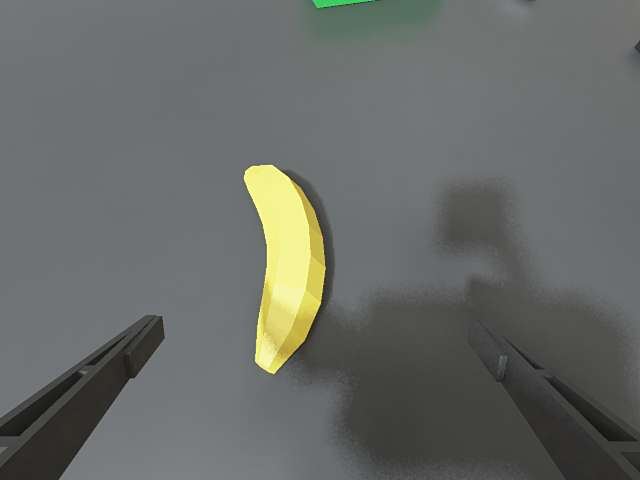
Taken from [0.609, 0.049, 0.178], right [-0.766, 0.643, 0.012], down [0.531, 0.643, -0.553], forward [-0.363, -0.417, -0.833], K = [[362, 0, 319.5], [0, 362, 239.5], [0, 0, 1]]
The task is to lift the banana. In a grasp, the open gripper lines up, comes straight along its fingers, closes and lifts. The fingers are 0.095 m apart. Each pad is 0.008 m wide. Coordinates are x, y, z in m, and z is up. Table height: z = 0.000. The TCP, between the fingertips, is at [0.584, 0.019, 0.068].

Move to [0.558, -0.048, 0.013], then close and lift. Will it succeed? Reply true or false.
true

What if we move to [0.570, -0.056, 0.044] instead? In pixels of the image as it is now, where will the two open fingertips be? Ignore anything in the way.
[134, 208] and [337, 210]

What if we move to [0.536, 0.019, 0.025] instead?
[292, 296] and [498, 298]

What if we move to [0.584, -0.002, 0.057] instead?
[148, 294] and [409, 297]

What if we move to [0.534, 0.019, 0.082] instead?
[289, 219] and [574, 222]

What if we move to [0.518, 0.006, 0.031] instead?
[306, 249] and [504, 252]
